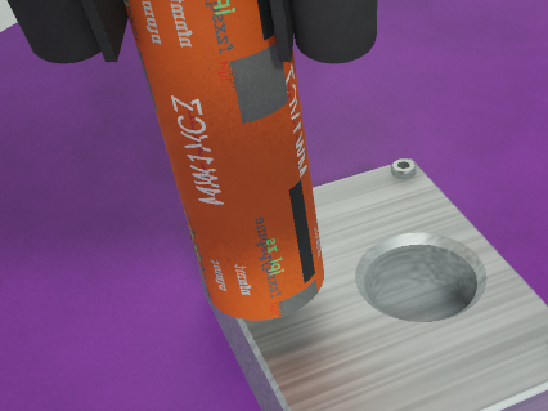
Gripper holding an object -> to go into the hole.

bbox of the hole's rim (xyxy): [363, 238, 477, 315]
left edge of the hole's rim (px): (363, 278)
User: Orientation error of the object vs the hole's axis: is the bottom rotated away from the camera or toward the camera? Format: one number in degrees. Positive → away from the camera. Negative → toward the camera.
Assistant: -1.1
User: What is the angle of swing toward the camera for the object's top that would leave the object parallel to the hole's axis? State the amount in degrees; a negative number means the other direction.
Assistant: +1.1
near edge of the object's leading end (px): (263, 319)
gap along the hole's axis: 7.8 mm
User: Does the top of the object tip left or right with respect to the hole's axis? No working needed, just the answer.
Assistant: left
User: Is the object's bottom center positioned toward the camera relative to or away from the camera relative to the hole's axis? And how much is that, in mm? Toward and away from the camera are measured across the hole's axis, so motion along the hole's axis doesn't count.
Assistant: 7.0 mm toward
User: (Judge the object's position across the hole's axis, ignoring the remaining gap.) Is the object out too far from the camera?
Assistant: No
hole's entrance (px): (420, 274)
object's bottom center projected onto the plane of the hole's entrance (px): (270, 304)
